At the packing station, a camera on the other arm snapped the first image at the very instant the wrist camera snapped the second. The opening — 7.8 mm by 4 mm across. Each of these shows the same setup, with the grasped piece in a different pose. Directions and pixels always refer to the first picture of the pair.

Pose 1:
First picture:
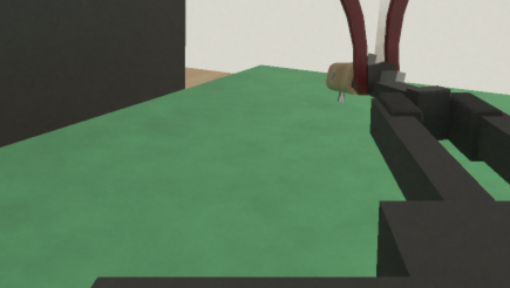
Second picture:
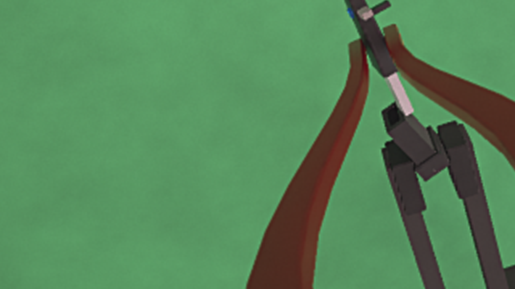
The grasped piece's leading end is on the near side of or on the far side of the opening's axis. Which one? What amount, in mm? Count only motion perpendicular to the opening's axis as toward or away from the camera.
4 mm to the far side

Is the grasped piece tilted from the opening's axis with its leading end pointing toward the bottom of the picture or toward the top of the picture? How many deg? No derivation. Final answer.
3 degrees up

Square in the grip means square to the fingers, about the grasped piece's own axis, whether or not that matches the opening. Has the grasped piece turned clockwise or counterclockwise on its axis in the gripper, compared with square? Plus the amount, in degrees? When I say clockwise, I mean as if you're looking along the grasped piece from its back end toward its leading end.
15 degrees counterclockwise

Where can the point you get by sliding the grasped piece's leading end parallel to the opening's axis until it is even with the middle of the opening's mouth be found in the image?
[403, 83]

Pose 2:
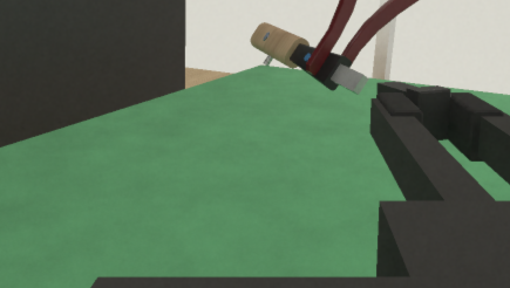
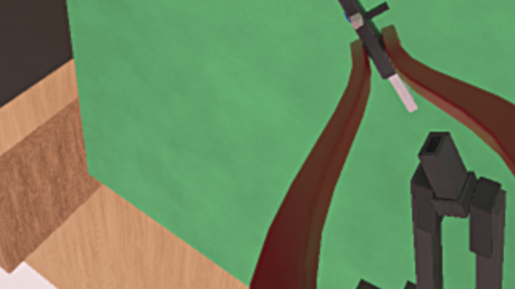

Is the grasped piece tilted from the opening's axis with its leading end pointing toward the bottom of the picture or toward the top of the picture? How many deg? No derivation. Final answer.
5 degrees down

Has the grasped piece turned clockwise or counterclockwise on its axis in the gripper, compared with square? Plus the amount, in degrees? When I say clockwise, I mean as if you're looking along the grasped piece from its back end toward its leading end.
0 degrees

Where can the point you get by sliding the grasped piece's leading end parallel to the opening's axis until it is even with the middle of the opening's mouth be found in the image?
[387, 93]
